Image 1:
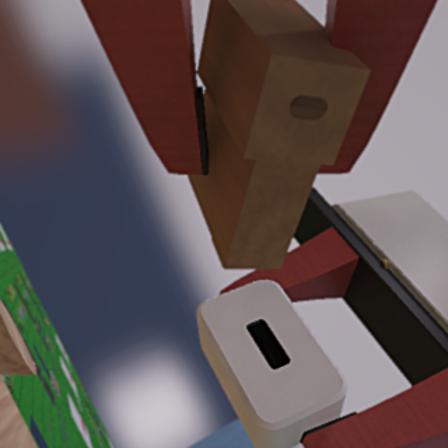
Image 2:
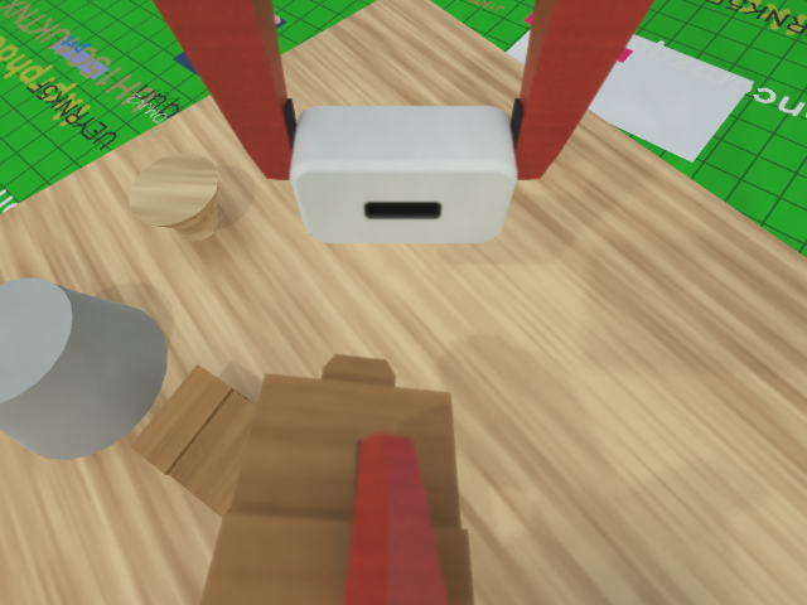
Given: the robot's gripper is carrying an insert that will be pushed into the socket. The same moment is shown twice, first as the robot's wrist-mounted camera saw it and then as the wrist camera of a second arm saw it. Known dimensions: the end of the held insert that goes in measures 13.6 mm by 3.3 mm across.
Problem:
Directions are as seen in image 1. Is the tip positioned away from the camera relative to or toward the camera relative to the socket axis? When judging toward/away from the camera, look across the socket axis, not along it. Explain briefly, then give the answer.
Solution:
Image 1: tip at (221,253), socket at (267,343)
Image 2: tip at (360,360), socket at (402,210)
Let g be the gap along the axis, d the offset away from image 1's camera, and s the offset to the right in image 1
s ≈ -10.6 mm
In image 1 it looks 19.9 mm out along the axis: 0.57 g + 0.82 d + 0.06 s = 19.9
In image 2 it looks 28.6 mm out along the axis: 0.78 g - 0.26 d - 0.56 s = 28.6
Solving: g = 30.4 mm, d = 3.9 mm
Answer: away
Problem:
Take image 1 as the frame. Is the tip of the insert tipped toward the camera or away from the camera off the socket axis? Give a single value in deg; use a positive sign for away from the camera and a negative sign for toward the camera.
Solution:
-8
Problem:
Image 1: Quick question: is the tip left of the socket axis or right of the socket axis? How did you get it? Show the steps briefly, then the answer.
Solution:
Tip at (221,253), socket at (267,343)
Gap along the axis ≈ 30.2 mm
Pushed straight in, it lands at (227,331)
Its miss has a component of 39.8 px left
Scale that way ≈ 3.75 px/mm
Offset = 39.8 / 3.75 = 10.6 mm
Answer: left
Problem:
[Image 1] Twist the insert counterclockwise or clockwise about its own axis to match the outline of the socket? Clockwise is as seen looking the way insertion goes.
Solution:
counterclockwise
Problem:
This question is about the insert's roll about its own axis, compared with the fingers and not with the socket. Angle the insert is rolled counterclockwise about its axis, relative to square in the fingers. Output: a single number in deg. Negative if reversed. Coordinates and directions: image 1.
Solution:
19
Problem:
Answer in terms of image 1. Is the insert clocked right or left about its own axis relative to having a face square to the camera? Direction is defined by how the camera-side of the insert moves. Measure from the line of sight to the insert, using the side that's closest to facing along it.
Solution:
right
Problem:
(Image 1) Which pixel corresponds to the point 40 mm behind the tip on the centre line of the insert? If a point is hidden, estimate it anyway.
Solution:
(269,78)
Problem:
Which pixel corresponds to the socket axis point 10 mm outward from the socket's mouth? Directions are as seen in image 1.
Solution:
(268,320)
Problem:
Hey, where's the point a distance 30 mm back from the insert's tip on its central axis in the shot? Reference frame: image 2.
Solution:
(346,520)
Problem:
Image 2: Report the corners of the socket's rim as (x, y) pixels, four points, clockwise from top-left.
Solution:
(365,203), (439,203), (438,217), (367,217)
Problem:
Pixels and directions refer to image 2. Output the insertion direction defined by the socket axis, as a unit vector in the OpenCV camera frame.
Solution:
[0.00, -0.89, 0.46]
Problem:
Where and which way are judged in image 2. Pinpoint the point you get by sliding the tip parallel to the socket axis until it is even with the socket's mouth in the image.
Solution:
(365,233)
